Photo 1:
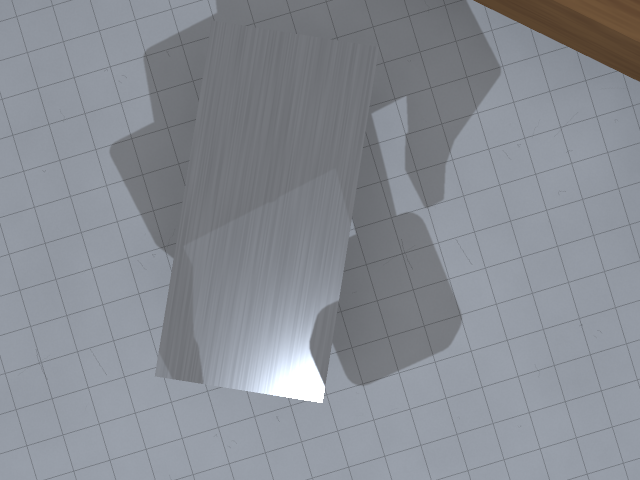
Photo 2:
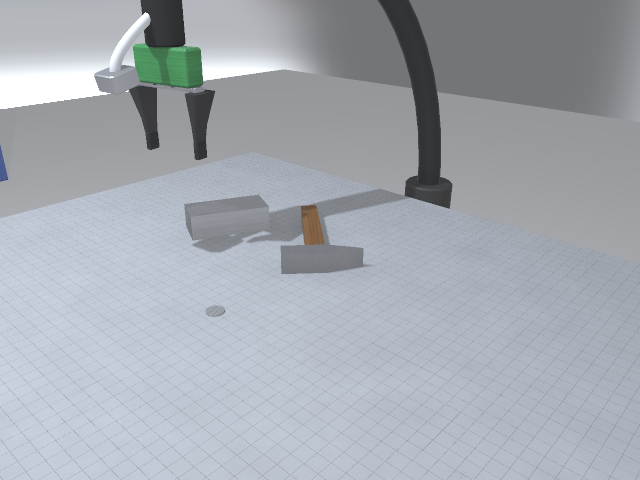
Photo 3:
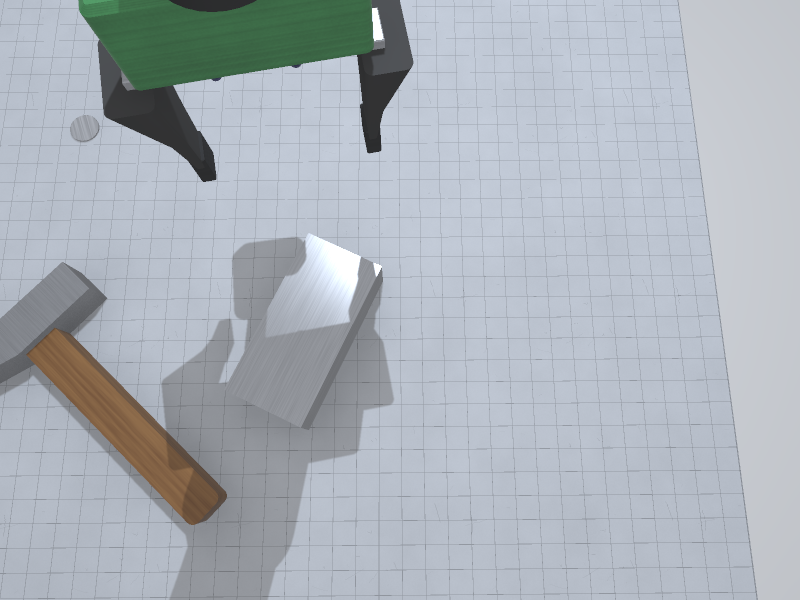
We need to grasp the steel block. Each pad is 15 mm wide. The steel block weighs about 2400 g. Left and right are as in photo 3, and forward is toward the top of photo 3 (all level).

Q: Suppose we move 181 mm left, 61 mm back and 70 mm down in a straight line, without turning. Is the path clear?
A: Yes.
